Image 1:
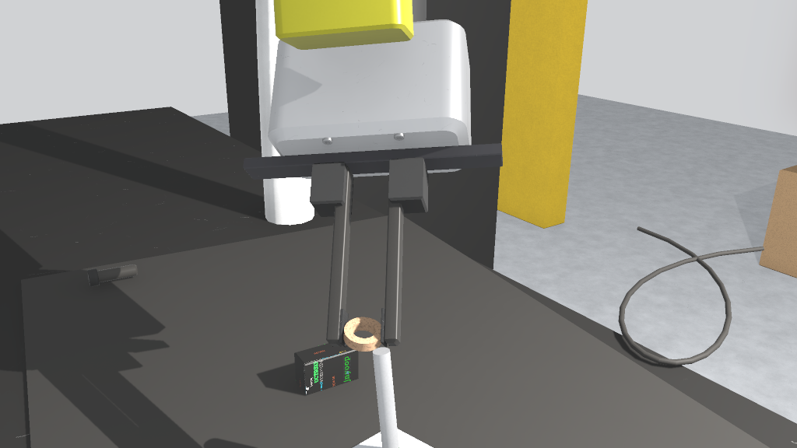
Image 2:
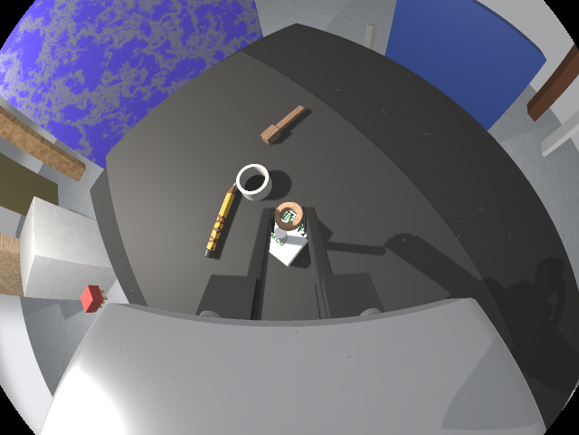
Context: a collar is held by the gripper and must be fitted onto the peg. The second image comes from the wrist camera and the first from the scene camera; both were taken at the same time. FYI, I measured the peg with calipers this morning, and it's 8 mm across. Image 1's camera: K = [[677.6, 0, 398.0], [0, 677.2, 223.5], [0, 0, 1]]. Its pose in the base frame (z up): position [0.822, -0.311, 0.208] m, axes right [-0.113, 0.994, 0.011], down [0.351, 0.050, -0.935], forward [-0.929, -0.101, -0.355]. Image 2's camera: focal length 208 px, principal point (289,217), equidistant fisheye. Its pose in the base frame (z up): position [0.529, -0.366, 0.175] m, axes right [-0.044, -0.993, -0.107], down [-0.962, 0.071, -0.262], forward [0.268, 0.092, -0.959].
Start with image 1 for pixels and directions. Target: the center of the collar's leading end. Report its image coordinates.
(363,338)
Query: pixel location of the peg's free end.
(381,351)
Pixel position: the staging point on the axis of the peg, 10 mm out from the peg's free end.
(379,330)
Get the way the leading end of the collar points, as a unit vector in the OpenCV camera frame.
[-0.08, 0.84, 0.54]
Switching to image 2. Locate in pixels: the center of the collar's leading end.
(289,218)
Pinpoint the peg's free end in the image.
(280,232)
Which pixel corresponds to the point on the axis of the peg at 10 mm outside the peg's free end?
(280,230)
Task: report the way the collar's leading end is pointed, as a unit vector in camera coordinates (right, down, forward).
[0.21, 0.44, 0.87]
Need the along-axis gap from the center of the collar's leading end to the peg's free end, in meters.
0.0099 m
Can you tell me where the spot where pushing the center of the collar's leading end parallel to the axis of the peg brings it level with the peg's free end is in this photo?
(289,220)
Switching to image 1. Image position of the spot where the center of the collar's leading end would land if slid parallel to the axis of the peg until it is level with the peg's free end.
(365,358)
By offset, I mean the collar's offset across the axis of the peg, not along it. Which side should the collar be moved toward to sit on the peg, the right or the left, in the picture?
right
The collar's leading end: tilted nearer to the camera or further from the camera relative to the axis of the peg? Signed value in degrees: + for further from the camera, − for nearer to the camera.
19
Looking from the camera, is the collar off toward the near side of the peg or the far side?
Near side
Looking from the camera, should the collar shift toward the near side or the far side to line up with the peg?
Far side
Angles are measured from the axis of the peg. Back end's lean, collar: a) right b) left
a
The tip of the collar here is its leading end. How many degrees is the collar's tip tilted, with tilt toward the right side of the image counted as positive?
-8°
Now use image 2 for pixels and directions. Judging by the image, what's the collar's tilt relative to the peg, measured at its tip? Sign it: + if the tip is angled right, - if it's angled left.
12°
